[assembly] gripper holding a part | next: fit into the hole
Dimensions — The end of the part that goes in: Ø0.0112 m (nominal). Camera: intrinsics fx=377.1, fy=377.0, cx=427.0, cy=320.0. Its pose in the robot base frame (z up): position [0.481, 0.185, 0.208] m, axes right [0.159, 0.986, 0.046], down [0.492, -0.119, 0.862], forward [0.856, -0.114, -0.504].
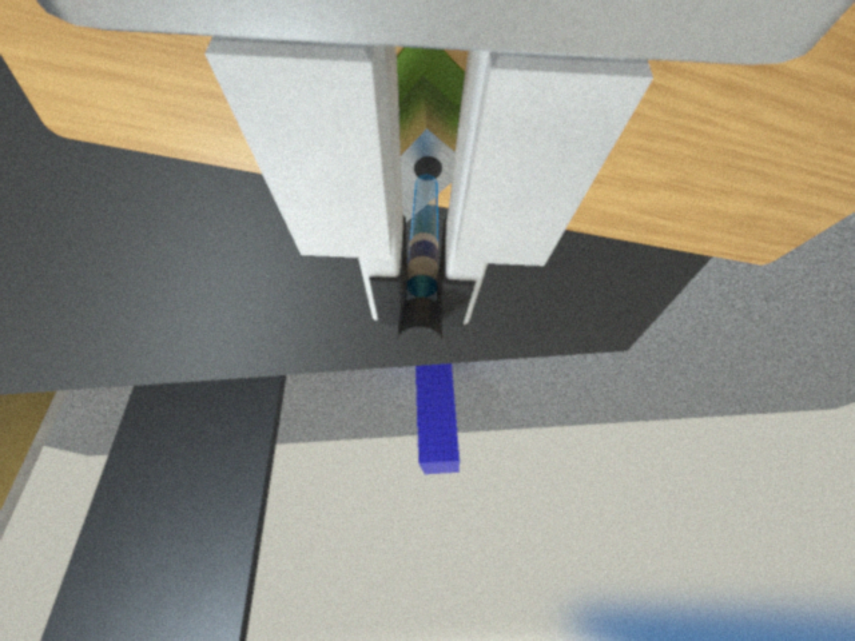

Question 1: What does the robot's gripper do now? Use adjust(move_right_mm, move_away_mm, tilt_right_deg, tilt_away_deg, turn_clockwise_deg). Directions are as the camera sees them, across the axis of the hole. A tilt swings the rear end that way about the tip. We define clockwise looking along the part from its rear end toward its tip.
adjust(1.3, -0.7, 3, 12, 0)
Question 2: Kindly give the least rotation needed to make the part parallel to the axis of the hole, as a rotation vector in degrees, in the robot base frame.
[-2, 13, 0]
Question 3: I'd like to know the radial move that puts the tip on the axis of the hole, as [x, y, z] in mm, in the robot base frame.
[-0.5, 1.4, 0.0]
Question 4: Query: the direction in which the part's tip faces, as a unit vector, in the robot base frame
[0.22, 0.03, -0.98]
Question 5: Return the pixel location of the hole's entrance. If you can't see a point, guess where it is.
[428, 168]
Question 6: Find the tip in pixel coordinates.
[426, 184]
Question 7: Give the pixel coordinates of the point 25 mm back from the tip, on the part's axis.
[425, 212]
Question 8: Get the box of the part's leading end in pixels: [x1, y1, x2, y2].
[416, 174, 436, 194]
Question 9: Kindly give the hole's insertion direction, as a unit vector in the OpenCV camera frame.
[-0.05, -0.86, 0.50]
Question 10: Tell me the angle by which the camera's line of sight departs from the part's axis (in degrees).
28
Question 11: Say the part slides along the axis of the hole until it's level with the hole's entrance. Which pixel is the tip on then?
[425, 170]
